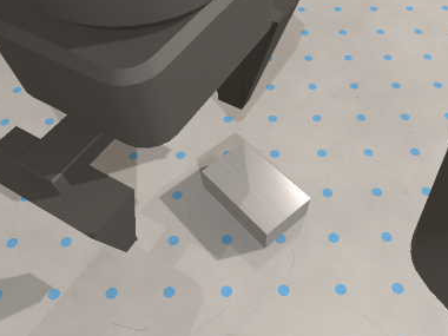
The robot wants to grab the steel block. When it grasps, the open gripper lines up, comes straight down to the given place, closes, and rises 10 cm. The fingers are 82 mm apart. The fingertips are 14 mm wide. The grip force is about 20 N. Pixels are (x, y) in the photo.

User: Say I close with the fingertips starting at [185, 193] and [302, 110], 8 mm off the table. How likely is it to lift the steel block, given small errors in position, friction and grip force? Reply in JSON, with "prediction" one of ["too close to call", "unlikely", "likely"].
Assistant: {"prediction": "too close to call"}
